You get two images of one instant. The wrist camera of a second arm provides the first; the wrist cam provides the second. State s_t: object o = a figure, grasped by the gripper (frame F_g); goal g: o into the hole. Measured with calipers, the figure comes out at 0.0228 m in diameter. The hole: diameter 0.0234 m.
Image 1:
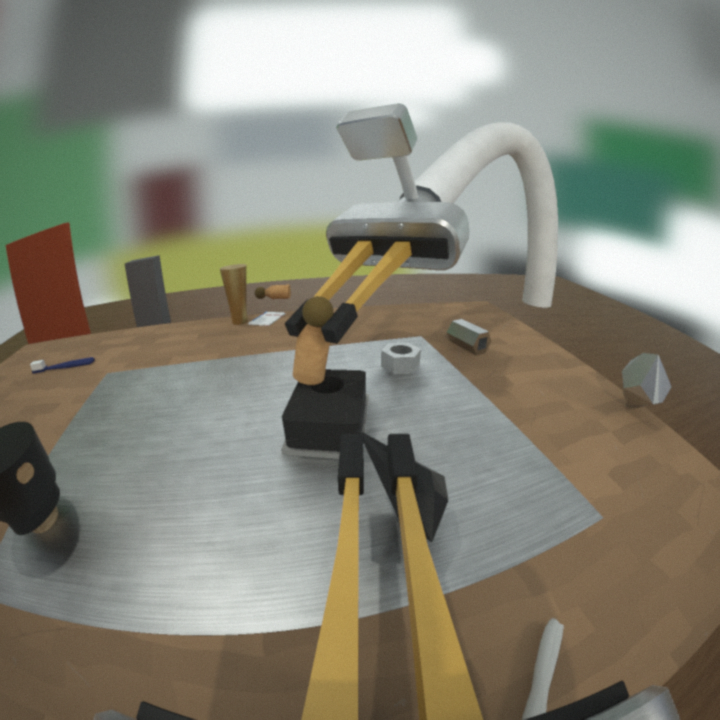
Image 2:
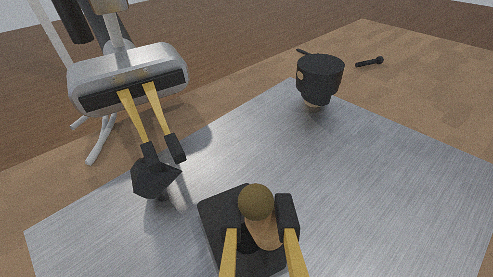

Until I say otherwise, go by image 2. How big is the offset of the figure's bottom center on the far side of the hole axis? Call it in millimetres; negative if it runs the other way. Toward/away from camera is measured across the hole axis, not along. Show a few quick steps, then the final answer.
Image 2: bottom at (269, 233), hole at (247, 237)
Image 1: bottom at (308, 376), hole at (327, 384)
Let g be the gap along the axis, d the offset away from image 2's camera, and s the offset to the right in image 2
s ≈ 15.5 mm
In image 2 it looks 1.0 mm out along the axis: 0.43 g + 0.9 d - 0.09 s = 1.0
In image 1 it looks 6.6 mm out along the axis: 0.87 g - 0.4 d + 0.3 s = 6.6
Solving: g = 2.8 mm, d = 1.3 mm
Answer: 1.3

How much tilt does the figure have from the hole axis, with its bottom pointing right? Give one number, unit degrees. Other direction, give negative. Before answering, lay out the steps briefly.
Bottom at (269, 233)
50 mm back along its center line: (255, 200)
If it were straight, that would be at (271, 192)
The difference has a component of 16.1 px left
At about 1.79 px/mm, that's 16.1 / 1.79 = 9.0 mm
Its upper end leans asin(9.0 / 50) = 10° that way, so its bottom points right
Answer: 10

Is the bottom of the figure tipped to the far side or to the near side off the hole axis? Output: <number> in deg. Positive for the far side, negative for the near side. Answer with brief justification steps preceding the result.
Bottom at (269, 233)
50 mm back along its center line: (255, 200)
If it were straight, that would be at (271, 192)
The difference has a component of 7.3 px to the near side
At about 1.53 px/mm, that's 7.3 / 1.53 = 4.8 mm
Its upper end leans asin(4.8 / 50) = 6° that way, so its bottom points to the far side
Answer: 6
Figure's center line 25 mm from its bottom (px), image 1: (312, 344)
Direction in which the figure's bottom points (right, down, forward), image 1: [-0.20, 0.88, 0.44]
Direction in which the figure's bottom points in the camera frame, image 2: [0.22, 0.65, 0.73]
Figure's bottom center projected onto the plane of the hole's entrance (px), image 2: (269, 235)
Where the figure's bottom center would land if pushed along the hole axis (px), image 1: (308, 379)
